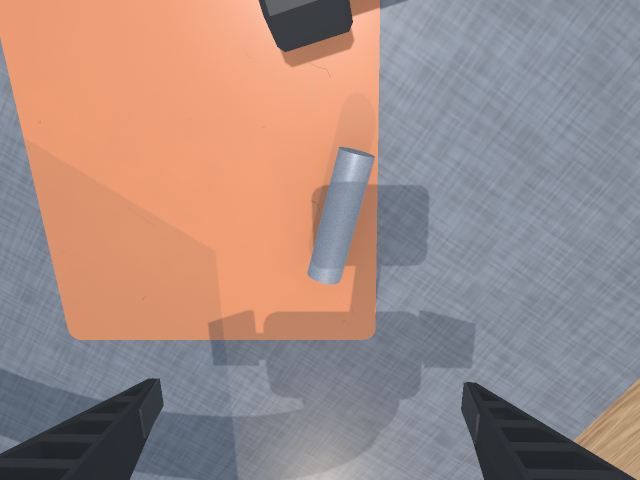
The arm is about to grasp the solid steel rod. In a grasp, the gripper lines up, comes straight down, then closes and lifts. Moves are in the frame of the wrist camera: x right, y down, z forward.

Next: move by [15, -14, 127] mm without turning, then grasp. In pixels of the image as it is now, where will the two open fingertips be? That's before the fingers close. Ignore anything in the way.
[257, 300] and [420, 301]

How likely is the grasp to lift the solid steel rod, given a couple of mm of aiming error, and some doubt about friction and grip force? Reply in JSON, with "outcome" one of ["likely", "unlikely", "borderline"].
{"outcome": "unlikely"}

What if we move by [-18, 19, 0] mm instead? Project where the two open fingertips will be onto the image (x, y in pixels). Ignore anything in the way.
[109, 449] and [408, 455]
